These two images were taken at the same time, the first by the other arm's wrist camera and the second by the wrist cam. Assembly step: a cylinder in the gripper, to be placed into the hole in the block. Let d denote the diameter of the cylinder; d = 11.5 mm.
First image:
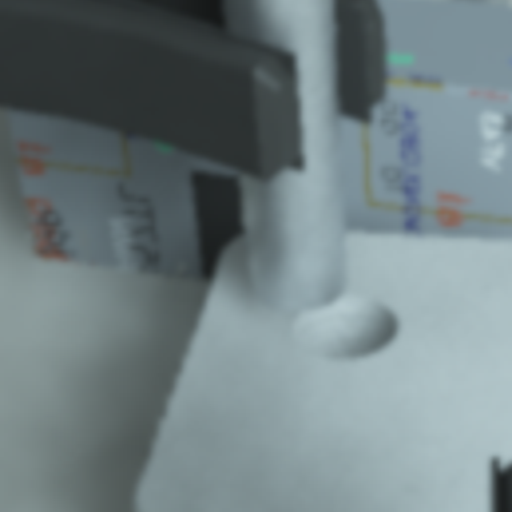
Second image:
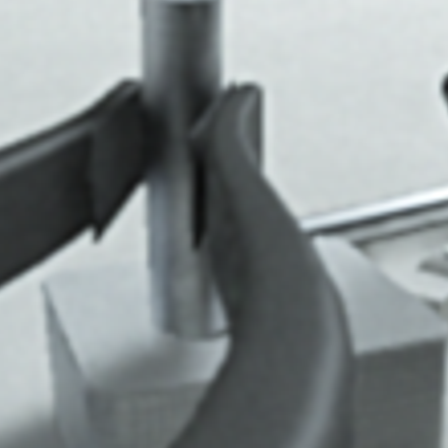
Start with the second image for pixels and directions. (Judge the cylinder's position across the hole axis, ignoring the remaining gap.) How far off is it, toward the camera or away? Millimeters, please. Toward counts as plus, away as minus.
+6.4 mm

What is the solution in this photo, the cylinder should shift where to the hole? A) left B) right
B

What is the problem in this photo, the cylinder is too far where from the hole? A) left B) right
A

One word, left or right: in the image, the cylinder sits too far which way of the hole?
left
